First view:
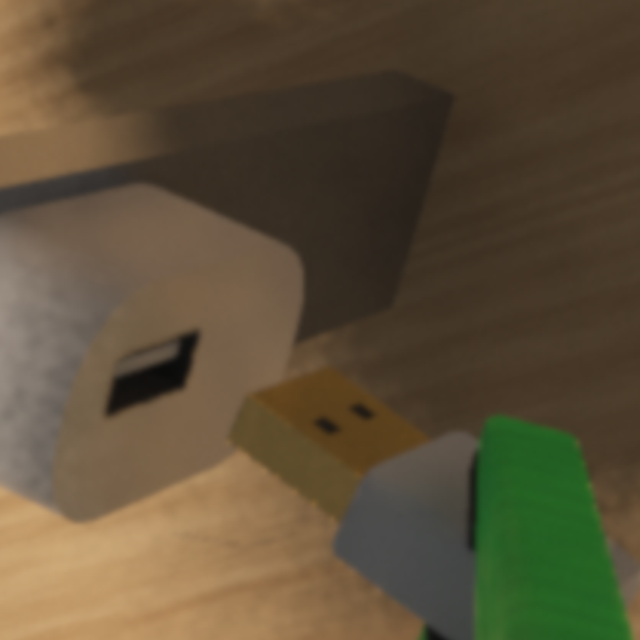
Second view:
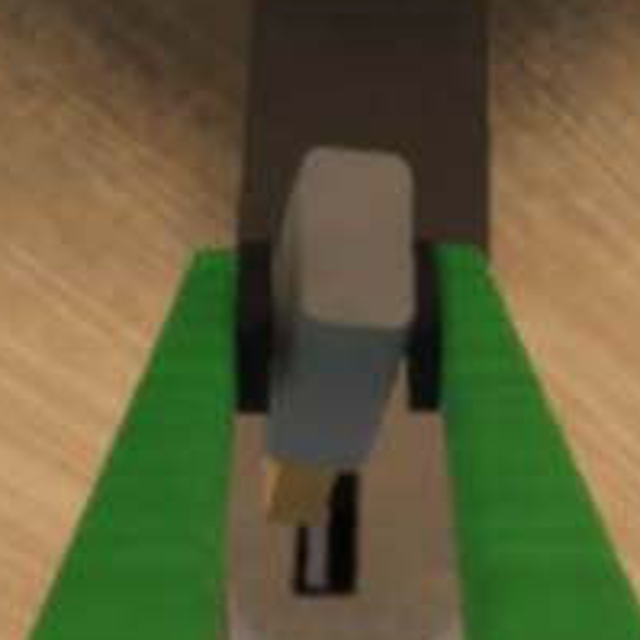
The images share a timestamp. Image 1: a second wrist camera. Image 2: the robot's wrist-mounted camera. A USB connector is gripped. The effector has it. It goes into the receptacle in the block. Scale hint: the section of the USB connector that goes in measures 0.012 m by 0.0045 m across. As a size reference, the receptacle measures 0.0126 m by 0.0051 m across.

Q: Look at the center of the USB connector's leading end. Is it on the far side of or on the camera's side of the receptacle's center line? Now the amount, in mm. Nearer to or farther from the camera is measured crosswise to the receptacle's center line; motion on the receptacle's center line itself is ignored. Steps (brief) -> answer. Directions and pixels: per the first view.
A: The first view: tip at (278, 401), receptacle at (152, 373)
The second view: tip at (292, 460), receptacle at (327, 532)
Let g be the gap along the axis, d the offset away from the first view's camera, and s the offset downward in the first view
s ≈ -2.2 mm
In the first view it looks 9.7 mm out along the axis: 0.9 g + 0.43 d = 9.7
In the second view it looks 5.8 mm out along the axis: 0.55 g + 0.76 d - 0.36 s = 5.8
Solving: g = 11.7 mm, d = -1.8 mm
=> camera's side, 1.8 mm
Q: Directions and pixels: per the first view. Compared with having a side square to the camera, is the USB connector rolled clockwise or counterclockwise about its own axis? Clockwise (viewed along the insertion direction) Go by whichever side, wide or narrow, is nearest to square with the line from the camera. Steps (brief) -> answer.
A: Across its tip, its midline runs from (267, 424) to (288, 377)
Square to the camera, that would run from (261, 424) to (294, 377)
So it's rolled about 29° counterclockwise
=> counterclockwise
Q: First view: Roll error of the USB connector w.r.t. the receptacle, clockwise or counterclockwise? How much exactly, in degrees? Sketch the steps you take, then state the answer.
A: Across its tip, its midline runs from (267, 424) to (288, 377)
Matched to the receptacle, that would run from (267, 424) to (289, 377)
So it's rolled about 2° counterclockwise
=> counterclockwise, 2 degrees
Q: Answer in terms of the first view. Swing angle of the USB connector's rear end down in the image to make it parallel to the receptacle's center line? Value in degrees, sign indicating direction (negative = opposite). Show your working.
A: Tip at (278, 401)
10 mm back along its center line: (376, 473)
If it were straight, that would be at (387, 452)
The difference has a component of 23.5 px down in the image
At about 12.95 px/mm, that's 23.5 / 12.95 = 1.8 mm
Its rear end leans asin(1.8 / 10) = 10° that way, so its tip points up in the image
=> -10
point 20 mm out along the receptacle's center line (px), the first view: (366, 474)
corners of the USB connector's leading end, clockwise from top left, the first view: (245, 392), (329, 363), (308, 409), (224, 440)
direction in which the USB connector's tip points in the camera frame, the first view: [-0.78, -0.59, 0.20]
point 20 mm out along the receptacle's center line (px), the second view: (325, 391)
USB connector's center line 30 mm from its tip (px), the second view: (355, 244)
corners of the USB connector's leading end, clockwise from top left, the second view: (265, 395), (320, 400), (319, 528), (263, 523)
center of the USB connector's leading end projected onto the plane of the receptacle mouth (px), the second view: (295, 538)
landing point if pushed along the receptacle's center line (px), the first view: (155, 343)
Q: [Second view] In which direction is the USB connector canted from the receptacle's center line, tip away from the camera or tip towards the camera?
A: away
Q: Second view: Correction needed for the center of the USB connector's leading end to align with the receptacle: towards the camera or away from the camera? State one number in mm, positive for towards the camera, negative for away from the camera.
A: -0.6
